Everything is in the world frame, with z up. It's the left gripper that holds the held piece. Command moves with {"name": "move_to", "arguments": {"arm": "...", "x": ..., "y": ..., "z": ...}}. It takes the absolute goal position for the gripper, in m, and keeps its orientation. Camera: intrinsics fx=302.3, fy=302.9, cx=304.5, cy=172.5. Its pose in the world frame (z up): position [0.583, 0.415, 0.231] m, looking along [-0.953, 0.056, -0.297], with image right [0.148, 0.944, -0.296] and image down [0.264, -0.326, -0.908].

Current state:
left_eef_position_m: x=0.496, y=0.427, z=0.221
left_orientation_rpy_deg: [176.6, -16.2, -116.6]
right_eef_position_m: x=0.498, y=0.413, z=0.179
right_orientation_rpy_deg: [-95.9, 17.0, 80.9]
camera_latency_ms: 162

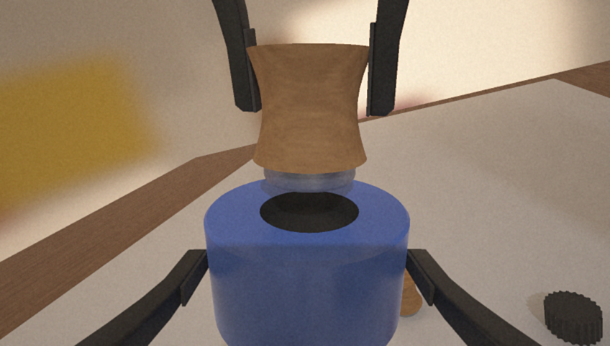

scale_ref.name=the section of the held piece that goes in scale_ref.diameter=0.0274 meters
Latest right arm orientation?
[-95.9, 17.0, 80.9]

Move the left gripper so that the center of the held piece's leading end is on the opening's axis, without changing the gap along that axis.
{"name": "move_to", "arguments": {"arm": "left", "x": 0.499, "y": 0.426, "z": 0.221}}
